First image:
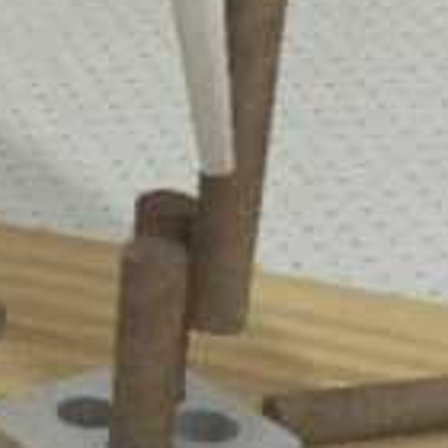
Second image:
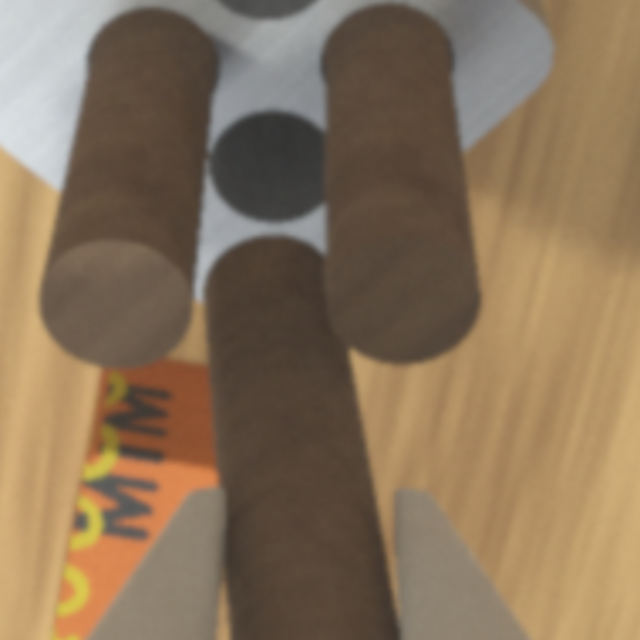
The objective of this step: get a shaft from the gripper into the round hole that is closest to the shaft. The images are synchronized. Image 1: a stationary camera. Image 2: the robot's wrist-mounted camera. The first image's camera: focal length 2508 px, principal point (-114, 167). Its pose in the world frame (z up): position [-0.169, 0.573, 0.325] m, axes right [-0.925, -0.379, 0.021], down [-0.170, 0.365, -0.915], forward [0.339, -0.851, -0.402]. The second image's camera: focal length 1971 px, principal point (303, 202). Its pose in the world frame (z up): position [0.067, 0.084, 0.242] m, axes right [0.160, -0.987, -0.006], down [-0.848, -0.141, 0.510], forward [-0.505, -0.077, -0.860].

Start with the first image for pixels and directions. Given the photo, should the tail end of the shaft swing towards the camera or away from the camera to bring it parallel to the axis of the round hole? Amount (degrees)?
towards, 5°
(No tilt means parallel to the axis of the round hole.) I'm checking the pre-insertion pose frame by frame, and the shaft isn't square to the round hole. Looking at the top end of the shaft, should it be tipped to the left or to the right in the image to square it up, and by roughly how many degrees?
To the left, about 2°
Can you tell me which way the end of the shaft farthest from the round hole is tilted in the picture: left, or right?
Right
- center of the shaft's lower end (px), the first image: (213, 323)
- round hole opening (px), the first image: (205, 426)
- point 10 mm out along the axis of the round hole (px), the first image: (208, 388)
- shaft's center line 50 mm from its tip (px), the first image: (239, 115)
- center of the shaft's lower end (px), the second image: (270, 290)
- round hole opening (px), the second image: (273, 167)
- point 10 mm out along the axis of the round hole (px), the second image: (272, 210)
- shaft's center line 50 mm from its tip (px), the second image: (312, 620)
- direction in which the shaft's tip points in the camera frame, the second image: [-0.09, -0.53, 0.84]
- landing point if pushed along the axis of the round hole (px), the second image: (275, 167)
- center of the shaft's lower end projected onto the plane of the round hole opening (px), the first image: (205, 426)
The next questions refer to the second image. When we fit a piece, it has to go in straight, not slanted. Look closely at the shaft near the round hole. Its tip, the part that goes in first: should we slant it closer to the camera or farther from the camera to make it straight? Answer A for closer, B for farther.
B
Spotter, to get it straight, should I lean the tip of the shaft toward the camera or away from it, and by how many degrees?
Away from the camera, 2°
